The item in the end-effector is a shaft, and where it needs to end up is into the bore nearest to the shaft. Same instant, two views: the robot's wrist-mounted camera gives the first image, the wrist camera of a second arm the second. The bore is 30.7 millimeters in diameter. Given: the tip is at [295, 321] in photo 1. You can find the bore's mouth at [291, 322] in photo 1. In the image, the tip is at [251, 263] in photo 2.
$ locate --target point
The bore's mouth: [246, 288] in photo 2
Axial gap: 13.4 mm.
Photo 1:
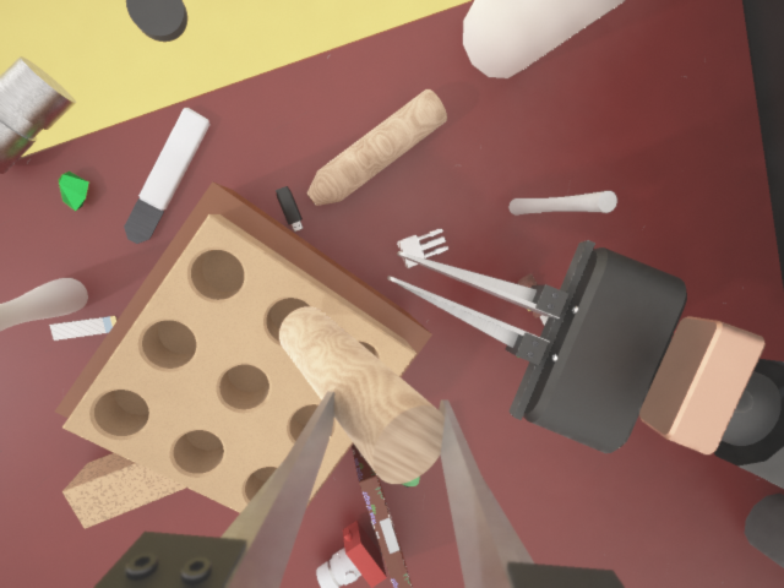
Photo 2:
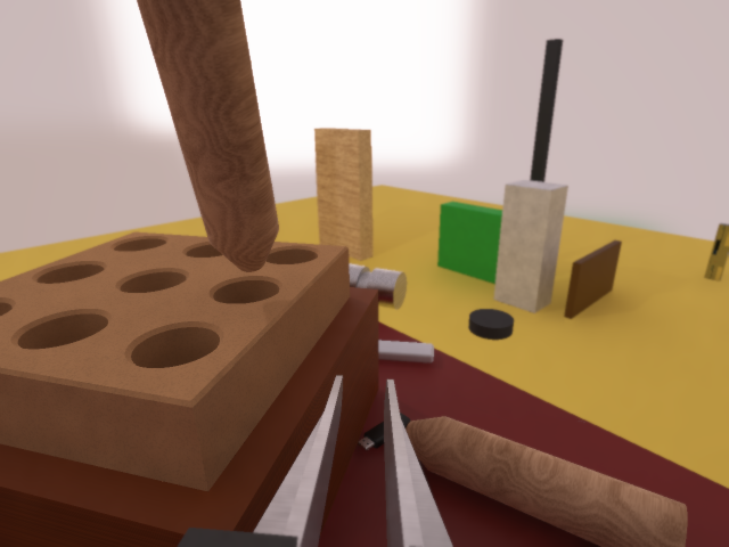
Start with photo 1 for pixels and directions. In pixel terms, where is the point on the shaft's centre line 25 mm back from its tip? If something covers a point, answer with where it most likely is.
[309, 336]
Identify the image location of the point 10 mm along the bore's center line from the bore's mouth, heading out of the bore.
[290, 325]
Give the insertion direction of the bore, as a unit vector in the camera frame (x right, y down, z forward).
[-0.19, -0.18, 0.97]
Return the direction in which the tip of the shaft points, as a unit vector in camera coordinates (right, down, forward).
[-0.49, -0.28, 0.83]
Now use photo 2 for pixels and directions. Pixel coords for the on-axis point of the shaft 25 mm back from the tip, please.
[240, 218]
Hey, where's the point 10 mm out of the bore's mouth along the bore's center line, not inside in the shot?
[244, 269]
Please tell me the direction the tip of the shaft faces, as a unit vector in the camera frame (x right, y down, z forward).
[0.01, 0.76, 0.65]
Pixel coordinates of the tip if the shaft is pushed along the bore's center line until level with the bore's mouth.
[254, 290]
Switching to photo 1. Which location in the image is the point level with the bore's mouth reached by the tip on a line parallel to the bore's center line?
[296, 316]
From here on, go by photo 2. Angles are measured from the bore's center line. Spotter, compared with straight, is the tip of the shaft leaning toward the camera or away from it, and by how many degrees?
Away from the camera, 19°
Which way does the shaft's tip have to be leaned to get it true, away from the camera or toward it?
Toward
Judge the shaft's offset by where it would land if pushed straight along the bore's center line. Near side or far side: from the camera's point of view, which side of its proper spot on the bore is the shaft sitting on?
Near side
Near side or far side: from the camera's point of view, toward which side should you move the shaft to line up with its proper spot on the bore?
Far side
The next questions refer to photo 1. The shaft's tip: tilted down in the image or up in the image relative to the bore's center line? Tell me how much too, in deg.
7° up
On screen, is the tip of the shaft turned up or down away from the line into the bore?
up
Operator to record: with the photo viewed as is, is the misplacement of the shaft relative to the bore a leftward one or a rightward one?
Rightward
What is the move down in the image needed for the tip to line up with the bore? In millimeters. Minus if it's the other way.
3
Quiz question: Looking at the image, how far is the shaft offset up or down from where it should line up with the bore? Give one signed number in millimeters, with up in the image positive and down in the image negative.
+3 mm
